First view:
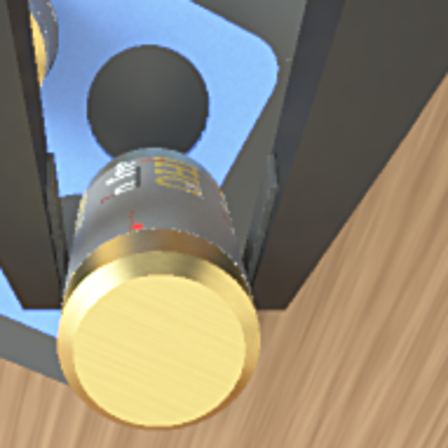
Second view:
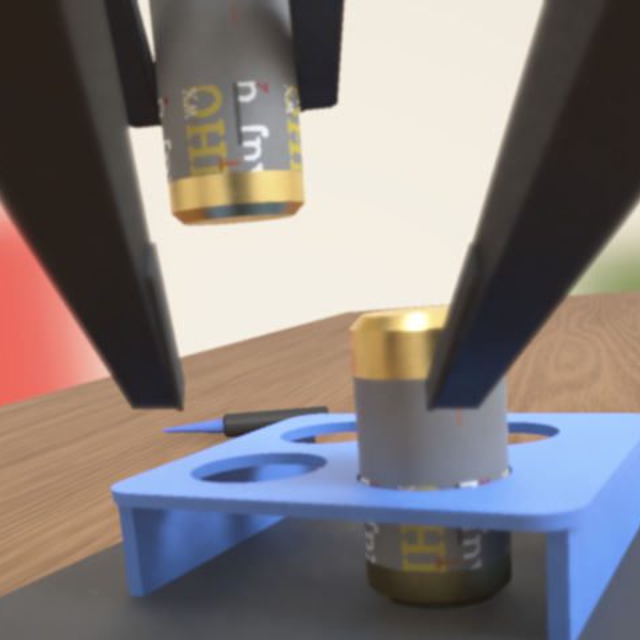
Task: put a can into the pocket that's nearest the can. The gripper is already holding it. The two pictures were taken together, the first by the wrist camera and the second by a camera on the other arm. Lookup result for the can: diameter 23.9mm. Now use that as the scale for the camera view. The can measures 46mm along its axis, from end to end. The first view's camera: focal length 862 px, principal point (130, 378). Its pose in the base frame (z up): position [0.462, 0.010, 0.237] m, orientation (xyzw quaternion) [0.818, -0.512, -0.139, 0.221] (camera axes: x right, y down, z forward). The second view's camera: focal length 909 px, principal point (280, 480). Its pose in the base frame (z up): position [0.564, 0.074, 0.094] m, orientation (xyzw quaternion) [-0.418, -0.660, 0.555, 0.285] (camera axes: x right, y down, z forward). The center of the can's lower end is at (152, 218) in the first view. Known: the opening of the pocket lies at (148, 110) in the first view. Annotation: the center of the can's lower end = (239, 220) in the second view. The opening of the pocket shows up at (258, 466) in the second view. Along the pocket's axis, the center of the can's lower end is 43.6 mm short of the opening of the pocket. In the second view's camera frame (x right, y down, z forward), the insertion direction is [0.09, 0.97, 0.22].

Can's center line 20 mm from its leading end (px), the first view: (154, 266)
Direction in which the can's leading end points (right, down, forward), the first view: [0.01, -0.50, 0.86]
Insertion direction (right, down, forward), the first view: [0.00, -0.50, 0.86]
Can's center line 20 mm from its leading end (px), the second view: (228, 101)
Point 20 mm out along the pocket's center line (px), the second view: (248, 356)
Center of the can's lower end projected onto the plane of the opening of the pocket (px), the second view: (261, 458)
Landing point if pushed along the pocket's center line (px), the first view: (148, 145)
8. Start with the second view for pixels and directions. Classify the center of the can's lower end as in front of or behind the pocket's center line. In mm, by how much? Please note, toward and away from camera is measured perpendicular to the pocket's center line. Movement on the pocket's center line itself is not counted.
7.1 mm behind
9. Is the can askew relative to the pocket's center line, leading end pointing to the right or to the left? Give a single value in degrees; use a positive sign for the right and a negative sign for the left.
0
